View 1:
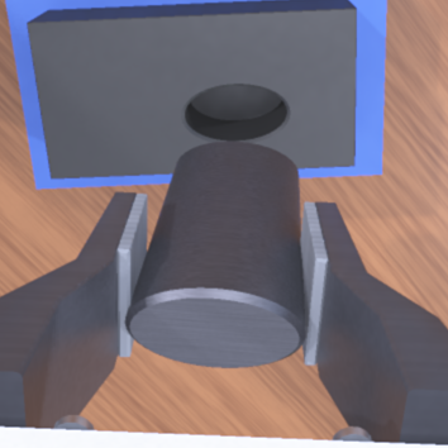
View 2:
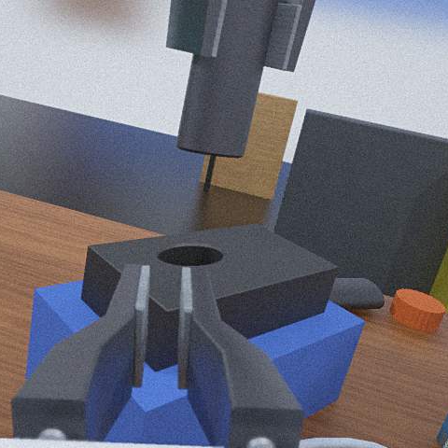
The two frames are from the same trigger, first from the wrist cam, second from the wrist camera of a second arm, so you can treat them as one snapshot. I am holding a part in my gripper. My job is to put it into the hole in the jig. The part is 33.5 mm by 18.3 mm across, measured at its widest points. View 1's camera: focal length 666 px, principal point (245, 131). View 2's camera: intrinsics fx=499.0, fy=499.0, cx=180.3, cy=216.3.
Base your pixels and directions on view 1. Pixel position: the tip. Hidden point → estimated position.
(237, 170)
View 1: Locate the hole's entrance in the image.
(235, 114)
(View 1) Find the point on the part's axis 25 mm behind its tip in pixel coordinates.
(230, 218)
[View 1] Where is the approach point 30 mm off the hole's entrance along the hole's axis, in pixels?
(234, 146)
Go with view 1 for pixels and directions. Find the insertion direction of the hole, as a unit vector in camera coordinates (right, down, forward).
[-0.01, -0.34, 0.94]
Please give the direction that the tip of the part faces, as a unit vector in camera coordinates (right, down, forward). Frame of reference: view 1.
[0.05, -0.40, 0.91]
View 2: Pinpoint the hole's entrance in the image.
(192, 253)
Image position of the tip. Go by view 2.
(210, 152)
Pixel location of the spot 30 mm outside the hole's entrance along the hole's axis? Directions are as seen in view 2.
(205, 189)
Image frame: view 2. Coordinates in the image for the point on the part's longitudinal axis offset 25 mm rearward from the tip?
(223, 91)
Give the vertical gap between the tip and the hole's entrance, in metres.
0.0457
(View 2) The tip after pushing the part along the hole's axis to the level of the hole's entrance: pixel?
(189, 253)
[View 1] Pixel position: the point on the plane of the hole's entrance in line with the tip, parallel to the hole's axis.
(238, 117)
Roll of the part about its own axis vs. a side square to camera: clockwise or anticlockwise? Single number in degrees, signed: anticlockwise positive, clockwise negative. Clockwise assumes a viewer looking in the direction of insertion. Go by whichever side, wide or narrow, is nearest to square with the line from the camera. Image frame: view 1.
4
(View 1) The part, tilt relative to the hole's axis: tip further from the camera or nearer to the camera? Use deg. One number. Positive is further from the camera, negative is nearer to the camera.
-4
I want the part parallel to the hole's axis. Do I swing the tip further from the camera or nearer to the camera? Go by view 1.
Further
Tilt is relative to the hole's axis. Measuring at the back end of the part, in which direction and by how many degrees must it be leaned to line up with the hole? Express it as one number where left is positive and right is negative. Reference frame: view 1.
-3°
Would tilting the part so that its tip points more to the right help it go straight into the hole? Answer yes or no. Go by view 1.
no
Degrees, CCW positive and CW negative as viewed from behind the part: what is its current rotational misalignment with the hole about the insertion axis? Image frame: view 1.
-6°
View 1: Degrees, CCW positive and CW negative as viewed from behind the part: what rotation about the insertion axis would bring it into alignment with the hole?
6°
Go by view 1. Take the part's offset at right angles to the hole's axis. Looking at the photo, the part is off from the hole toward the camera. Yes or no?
No
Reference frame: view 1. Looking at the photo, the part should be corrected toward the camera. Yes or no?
Yes
